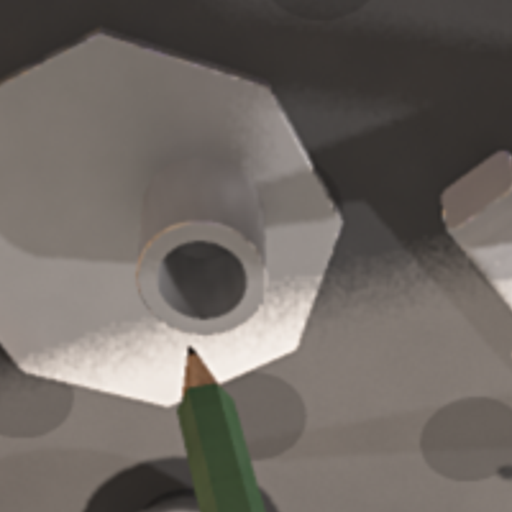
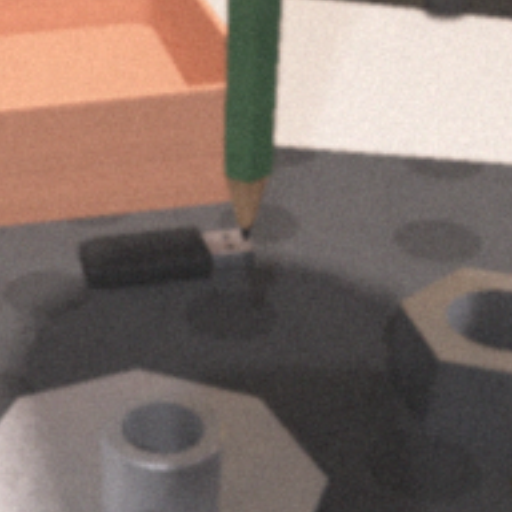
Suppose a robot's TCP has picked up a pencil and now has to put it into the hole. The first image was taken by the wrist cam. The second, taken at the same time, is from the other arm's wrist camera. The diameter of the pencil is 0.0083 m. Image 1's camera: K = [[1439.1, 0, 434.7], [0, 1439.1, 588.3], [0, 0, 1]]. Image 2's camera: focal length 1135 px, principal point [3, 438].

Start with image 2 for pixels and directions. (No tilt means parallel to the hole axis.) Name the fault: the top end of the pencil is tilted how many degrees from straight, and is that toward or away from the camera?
9 degrees toward the camera
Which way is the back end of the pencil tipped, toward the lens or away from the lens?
Toward the lens
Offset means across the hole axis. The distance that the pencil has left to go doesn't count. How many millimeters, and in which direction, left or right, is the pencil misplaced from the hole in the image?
12.3 mm, right
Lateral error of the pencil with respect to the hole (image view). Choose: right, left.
Right
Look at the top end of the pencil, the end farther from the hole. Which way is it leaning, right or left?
Left
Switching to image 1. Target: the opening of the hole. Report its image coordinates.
[202, 280]
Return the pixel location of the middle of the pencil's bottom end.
[190, 347]
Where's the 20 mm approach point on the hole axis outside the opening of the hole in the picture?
[200, 343]
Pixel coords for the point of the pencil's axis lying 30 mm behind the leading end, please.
[223, 475]
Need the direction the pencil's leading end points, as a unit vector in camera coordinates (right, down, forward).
[-0.26, -0.69, 0.68]
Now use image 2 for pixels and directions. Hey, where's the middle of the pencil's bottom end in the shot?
[244, 240]
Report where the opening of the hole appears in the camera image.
[162, 427]
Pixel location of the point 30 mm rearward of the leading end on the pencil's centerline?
[251, 76]
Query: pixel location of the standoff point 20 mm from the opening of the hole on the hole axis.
[165, 339]
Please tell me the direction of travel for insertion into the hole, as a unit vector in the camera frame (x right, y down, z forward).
[0.06, 0.77, 0.63]
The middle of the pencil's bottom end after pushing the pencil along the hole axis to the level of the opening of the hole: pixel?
[229, 428]
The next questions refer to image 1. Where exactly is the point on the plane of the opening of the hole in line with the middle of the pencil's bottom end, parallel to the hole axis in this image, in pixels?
[194, 217]
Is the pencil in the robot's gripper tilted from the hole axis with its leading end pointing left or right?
left
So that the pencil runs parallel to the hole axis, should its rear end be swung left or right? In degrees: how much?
left, 9°
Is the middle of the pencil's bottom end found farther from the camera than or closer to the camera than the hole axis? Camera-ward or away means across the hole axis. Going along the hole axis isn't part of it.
closer
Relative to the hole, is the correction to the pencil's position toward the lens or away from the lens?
Away from the lens
